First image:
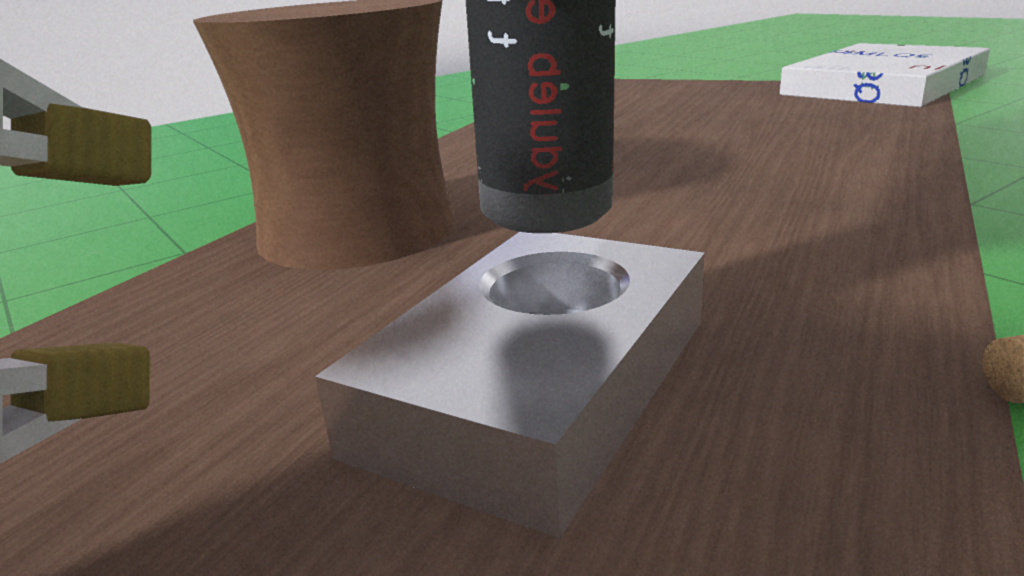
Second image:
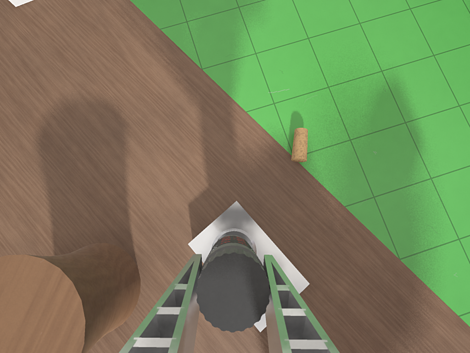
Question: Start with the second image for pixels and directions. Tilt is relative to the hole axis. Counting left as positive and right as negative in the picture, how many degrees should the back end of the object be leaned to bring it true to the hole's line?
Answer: 1.5°
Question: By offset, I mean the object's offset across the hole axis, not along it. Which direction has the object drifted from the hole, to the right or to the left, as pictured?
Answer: It has drifted to the left.
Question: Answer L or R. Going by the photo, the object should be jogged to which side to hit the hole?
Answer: R
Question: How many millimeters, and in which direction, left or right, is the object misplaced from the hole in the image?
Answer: 1 mm, left
